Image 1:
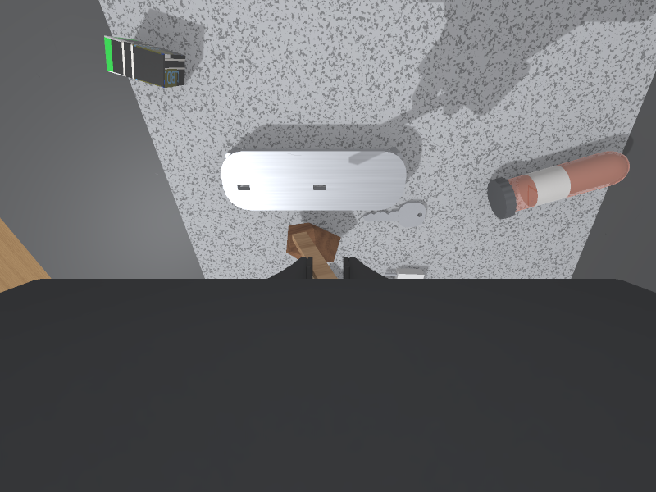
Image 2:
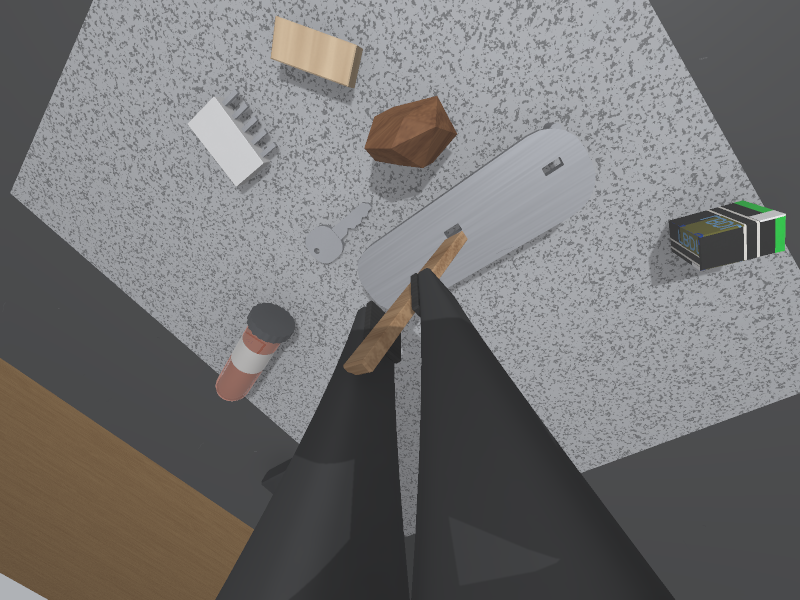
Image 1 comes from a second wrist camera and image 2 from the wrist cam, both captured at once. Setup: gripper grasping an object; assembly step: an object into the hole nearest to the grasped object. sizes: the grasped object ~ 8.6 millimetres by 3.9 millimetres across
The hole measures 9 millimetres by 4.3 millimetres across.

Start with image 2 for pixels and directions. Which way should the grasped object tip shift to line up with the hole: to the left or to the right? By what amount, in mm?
3.3 mm left

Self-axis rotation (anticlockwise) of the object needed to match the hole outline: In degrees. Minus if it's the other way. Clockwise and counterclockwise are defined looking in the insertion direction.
0

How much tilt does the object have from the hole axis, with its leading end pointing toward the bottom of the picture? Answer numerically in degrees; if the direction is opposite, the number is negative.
-12

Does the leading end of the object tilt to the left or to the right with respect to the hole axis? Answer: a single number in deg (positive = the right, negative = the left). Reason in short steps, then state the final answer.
Leading end at (456, 239)
50 mm back along its center line: (393, 321)
If it were straight, that would be at (448, 297)
The difference has a component of 55.8 px to the left
At about 3.76 px/mm, that's 55.8 / 3.76 = 14.8 mm
Its rear end leans asin(14.8 / 50) = 17° that way, so its leading end points to the right
=> 17

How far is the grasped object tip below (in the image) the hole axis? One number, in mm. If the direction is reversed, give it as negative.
-13.0

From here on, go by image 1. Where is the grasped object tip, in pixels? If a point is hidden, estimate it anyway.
(299, 235)

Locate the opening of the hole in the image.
(319, 187)

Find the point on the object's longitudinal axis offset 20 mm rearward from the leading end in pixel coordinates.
(310, 253)

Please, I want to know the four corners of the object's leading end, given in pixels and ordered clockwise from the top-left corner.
(292, 234), (305, 231), (305, 236), (292, 238)

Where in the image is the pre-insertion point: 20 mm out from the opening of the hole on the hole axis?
(318, 197)

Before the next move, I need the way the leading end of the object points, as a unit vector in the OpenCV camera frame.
[-0.36, -0.49, 0.79]

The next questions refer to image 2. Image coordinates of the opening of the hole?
(452, 231)

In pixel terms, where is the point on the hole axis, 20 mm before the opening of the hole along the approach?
(450, 242)

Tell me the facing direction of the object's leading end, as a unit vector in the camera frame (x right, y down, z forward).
[0.46, -0.57, 0.68]

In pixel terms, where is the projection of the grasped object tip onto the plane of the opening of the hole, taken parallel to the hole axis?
(461, 206)

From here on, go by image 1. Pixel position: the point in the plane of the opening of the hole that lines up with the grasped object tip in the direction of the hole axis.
(305, 198)
